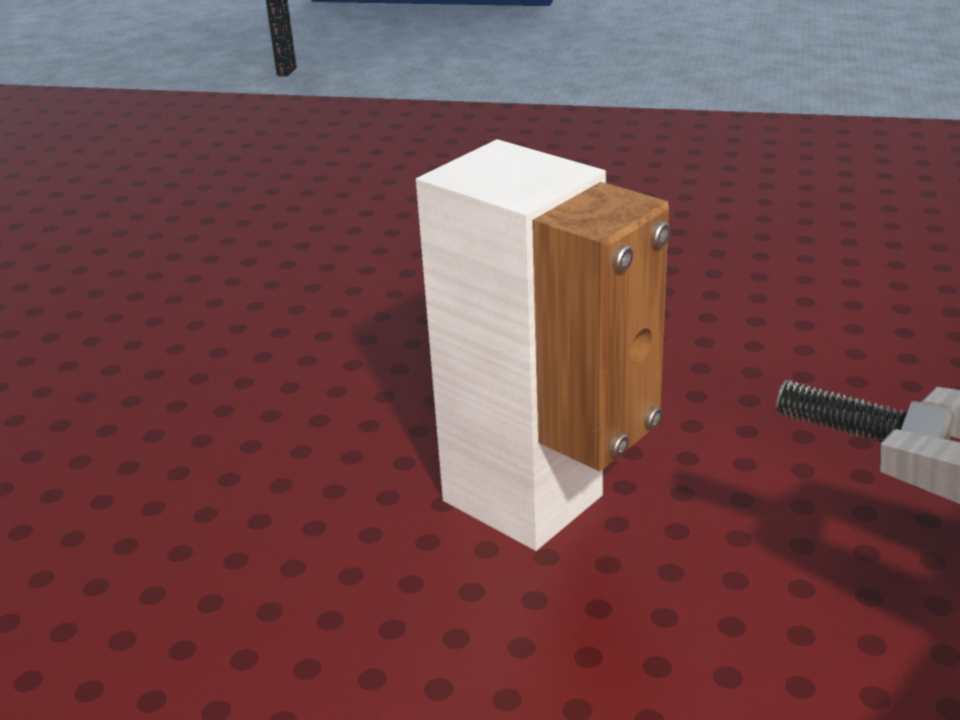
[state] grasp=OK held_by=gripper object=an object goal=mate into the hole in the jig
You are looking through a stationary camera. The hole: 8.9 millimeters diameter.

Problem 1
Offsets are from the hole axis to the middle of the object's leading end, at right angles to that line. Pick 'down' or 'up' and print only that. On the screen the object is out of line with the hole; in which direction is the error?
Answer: up
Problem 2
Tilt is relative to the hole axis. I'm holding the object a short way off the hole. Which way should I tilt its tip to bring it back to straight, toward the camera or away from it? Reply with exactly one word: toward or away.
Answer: away
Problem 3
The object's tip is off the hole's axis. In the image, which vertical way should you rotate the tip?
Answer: Up
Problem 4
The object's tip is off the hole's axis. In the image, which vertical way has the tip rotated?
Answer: Down
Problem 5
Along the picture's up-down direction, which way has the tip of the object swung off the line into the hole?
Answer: Downward
